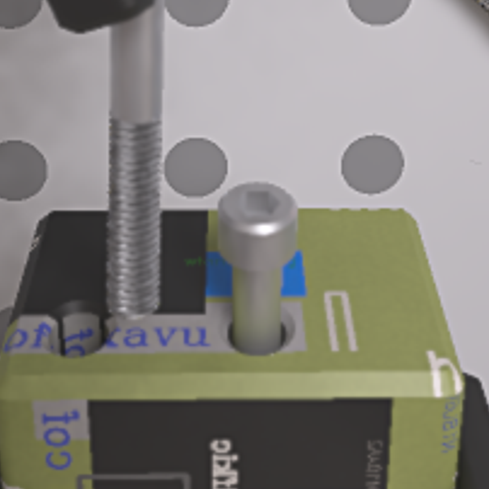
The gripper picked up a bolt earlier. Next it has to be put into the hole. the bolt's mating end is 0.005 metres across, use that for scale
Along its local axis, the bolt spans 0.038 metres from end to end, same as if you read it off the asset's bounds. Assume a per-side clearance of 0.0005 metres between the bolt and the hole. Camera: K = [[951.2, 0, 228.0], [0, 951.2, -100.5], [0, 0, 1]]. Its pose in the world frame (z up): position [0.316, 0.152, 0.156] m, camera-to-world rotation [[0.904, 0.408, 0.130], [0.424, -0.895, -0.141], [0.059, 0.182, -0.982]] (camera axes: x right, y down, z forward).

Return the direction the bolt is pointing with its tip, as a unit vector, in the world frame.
[0.40, -0.92, 0.00]
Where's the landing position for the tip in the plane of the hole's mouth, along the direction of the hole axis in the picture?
(135, 353)
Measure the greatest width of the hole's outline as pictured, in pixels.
61 px
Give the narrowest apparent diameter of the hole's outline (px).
43 px
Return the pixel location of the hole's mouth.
(78, 328)
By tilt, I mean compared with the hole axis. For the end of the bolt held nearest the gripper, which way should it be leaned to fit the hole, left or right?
left
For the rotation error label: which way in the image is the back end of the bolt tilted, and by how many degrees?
Right, 3.5°
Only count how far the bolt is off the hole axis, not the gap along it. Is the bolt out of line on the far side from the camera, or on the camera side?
On the camera side, 4 mm.
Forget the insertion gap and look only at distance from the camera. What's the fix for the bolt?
Move it away from the camera.
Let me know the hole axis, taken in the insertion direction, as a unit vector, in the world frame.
[0.43, -0.89, -0.14]
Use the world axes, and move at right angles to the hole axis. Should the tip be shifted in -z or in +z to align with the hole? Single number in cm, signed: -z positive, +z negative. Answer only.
0.4
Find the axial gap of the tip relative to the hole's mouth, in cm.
0.6 cm
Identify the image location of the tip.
(132, 305)
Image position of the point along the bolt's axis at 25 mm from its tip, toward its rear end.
(136, 56)
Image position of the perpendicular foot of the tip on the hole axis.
(74, 280)
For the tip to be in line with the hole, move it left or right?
Left
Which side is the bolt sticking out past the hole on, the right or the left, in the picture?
right
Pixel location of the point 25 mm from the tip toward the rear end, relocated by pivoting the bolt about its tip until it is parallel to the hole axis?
(122, 73)
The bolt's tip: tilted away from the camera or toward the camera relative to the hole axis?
Toward
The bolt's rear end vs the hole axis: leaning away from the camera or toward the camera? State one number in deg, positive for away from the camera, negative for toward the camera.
7.8
